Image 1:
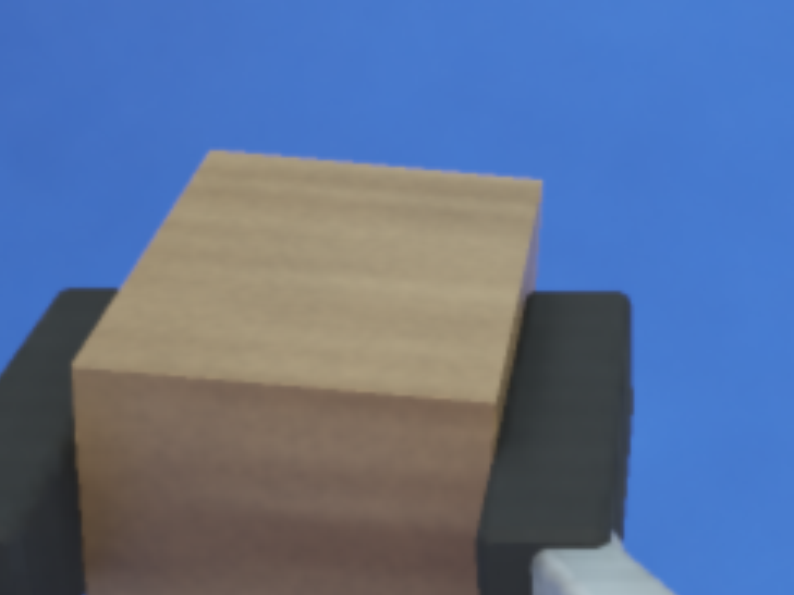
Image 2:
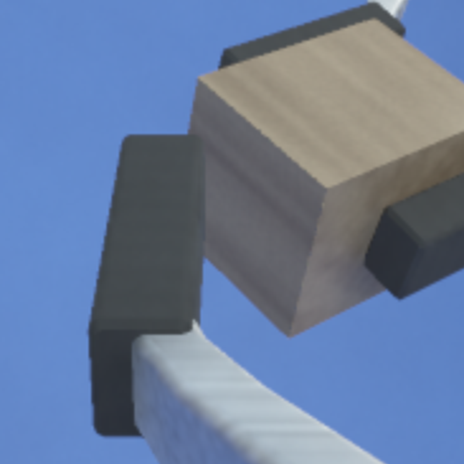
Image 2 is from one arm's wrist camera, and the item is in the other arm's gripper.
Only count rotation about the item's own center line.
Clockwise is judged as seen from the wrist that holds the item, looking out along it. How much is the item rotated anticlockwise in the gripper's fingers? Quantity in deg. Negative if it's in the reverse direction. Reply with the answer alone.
-5
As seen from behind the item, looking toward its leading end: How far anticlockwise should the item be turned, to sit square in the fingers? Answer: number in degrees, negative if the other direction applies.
5
